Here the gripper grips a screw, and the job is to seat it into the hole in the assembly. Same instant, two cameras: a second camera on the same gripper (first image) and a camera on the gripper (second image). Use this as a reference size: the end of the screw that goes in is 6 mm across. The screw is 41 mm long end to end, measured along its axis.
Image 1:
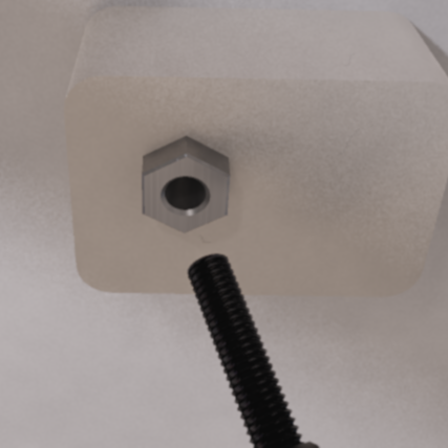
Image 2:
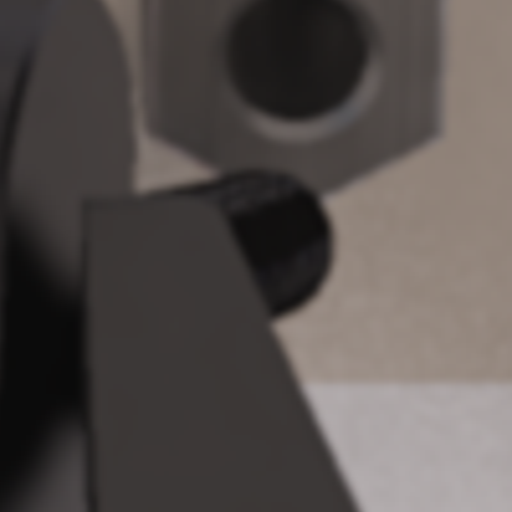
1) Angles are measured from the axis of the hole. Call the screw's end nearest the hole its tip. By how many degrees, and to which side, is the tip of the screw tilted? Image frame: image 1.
18° to the left

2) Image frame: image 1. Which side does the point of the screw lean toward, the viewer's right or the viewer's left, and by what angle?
The viewer's left, 18°

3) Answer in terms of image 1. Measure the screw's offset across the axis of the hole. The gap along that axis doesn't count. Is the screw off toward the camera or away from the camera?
toward the camera

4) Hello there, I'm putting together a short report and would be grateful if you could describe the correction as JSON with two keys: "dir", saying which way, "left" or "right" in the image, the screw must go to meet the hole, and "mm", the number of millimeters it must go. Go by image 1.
{"dir": "left", "mm": 2.9}

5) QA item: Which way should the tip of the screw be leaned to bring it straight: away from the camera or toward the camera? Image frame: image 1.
The tip should be leaned 19° away from the camera.

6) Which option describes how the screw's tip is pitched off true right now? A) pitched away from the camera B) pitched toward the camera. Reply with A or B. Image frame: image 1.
B

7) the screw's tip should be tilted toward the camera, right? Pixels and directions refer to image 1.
no
